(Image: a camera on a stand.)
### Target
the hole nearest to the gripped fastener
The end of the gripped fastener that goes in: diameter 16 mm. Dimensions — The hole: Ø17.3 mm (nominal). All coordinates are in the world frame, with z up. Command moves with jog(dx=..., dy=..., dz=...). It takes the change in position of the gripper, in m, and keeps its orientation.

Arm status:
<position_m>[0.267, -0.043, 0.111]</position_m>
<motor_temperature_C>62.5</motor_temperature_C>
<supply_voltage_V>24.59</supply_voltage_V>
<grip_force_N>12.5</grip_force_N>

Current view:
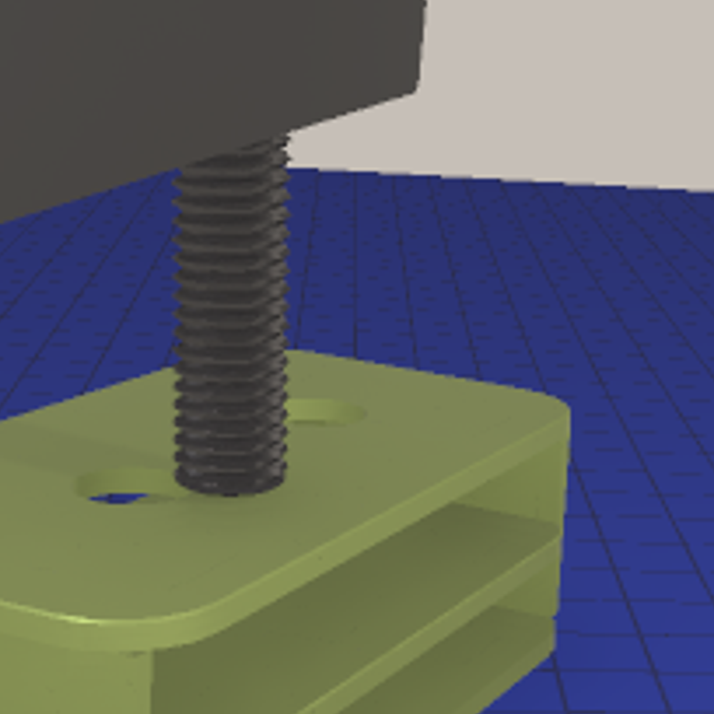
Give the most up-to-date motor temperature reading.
62.5 C
